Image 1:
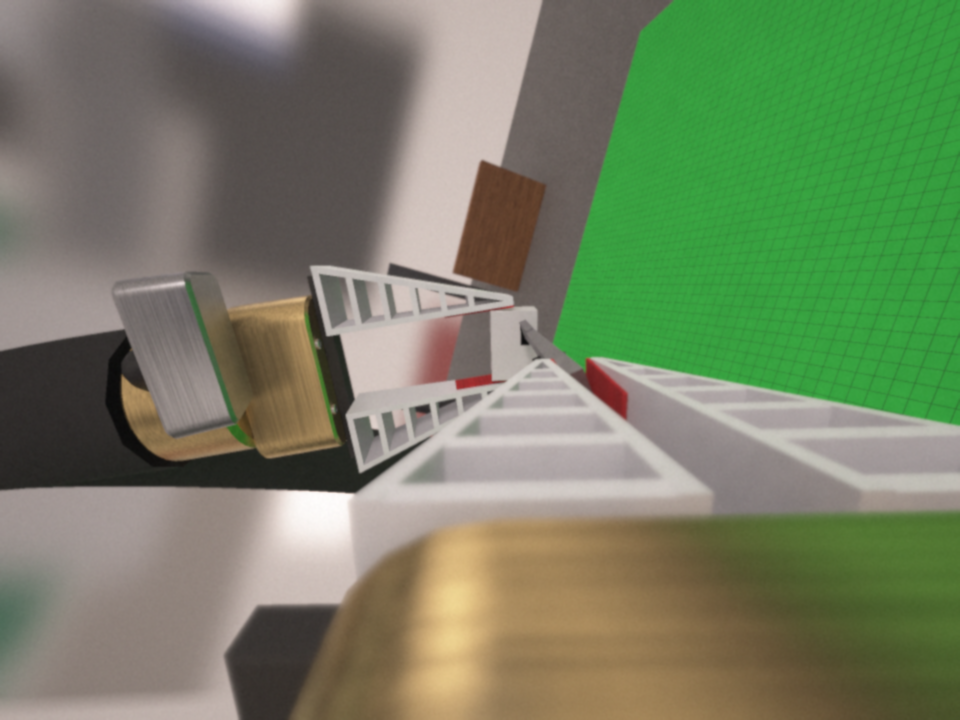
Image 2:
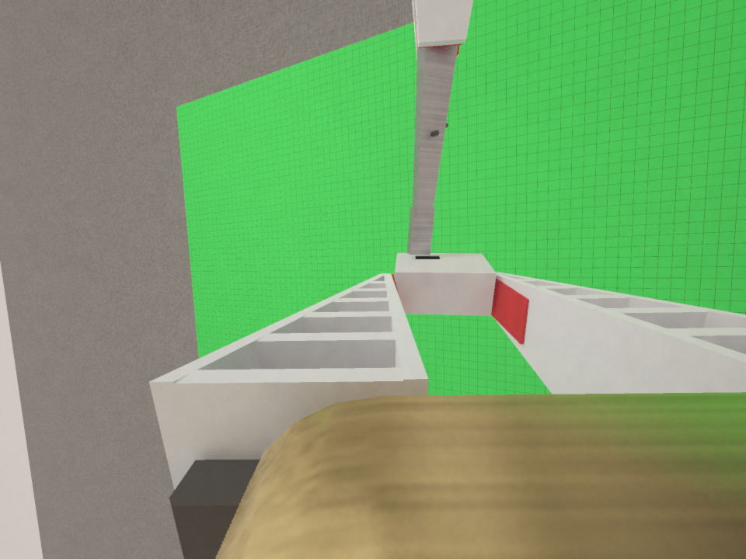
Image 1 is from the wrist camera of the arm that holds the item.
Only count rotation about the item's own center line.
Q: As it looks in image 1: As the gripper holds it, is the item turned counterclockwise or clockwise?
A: counterclockwise
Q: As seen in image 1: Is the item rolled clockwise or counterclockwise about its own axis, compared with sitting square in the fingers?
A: counterclockwise
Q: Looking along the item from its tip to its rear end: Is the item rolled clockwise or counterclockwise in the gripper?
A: clockwise
